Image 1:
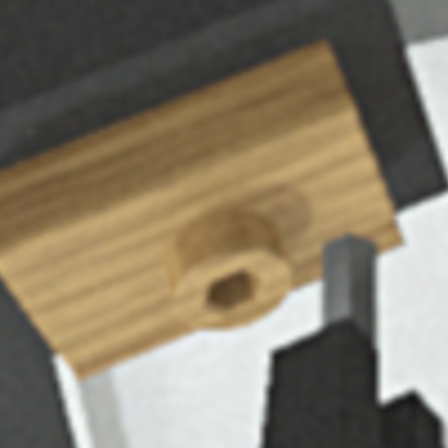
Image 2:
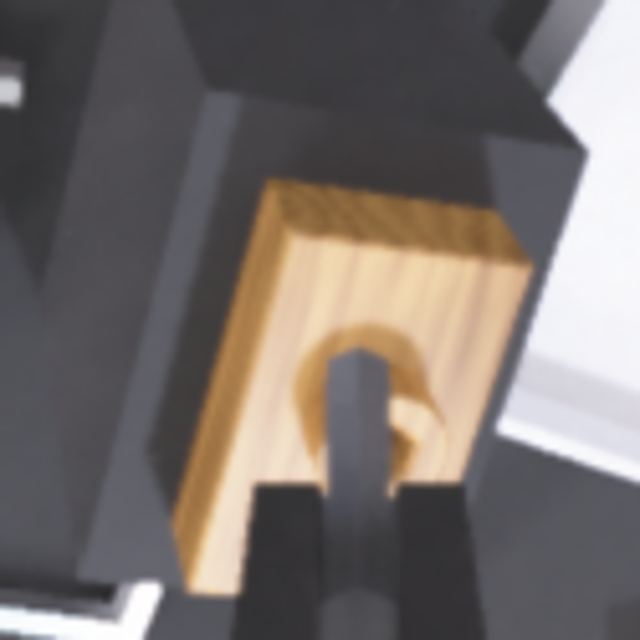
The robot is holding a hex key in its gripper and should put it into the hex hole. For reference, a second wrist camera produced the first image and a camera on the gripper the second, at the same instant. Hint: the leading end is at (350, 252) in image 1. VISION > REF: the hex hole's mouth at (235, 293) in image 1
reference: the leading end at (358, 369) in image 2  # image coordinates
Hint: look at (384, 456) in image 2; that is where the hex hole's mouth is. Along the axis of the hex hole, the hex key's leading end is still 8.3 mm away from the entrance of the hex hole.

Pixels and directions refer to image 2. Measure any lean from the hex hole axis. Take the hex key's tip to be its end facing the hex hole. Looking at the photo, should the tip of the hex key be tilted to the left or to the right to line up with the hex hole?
To the left.
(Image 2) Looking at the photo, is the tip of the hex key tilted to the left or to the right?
To the right.
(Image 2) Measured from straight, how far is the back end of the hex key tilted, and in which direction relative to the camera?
6°, away from the camera
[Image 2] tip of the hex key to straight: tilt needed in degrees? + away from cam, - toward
+6°
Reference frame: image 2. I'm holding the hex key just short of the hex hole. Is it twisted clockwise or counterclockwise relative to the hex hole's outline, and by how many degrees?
Counterclockwise, 17 degrees.
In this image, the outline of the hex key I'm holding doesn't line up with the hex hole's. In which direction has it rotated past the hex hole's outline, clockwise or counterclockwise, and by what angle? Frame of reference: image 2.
Counterclockwise, 17°.
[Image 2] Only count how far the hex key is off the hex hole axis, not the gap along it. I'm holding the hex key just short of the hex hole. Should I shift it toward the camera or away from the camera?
I should shift it away from the camera.
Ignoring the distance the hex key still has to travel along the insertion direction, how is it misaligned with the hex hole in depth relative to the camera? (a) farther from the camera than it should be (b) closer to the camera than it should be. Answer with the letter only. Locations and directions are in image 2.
b
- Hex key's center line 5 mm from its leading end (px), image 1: (350, 284)
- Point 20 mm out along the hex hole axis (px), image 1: (275, 430)
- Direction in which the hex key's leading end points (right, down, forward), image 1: [0.00, -0.54, 0.84]
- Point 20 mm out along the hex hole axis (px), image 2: (435, 576)
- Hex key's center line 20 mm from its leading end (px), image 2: (358, 527)
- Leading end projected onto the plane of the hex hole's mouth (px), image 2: (339, 326)
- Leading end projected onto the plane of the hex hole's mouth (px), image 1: (331, 199)
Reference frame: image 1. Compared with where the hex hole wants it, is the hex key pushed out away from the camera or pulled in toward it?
Pulled in
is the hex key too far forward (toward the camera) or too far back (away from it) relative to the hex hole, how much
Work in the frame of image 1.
too far forward, 10.7 mm
